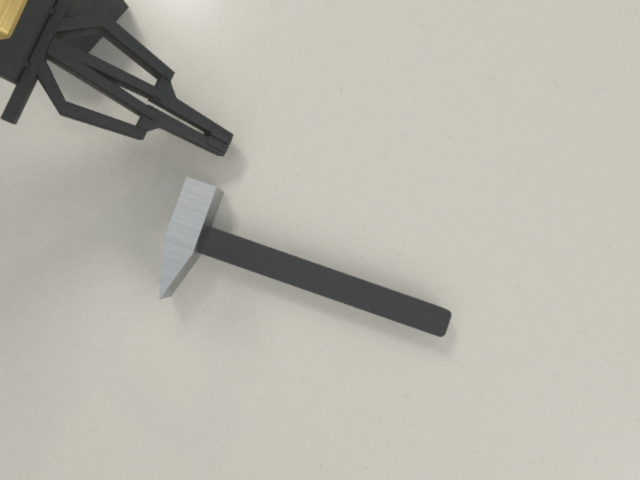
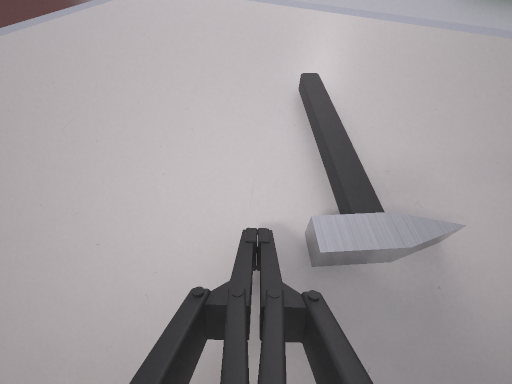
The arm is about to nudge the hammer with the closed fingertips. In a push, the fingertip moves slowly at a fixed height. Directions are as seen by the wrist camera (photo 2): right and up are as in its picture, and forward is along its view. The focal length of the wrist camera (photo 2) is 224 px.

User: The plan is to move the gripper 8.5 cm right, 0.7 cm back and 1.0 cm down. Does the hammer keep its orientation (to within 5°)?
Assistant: No.

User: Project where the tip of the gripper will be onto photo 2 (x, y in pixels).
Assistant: (396, 261)

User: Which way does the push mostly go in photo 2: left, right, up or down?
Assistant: right

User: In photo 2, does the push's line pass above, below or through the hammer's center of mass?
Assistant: Below it

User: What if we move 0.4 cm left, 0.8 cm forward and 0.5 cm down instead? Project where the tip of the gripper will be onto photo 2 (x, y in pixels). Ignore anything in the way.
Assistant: (251, 246)
